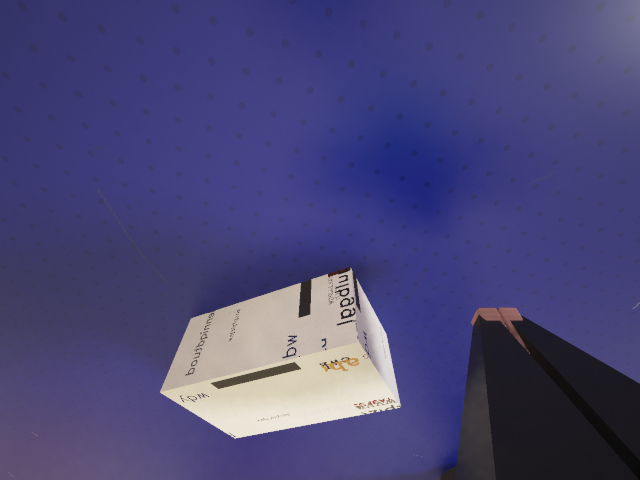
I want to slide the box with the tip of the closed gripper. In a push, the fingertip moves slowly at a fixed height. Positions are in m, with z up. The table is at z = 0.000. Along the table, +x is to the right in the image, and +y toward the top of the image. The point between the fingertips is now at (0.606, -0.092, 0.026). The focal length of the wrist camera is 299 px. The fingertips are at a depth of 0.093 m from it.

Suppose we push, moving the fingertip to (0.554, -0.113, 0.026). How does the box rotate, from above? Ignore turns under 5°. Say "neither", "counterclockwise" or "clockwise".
counterclockwise
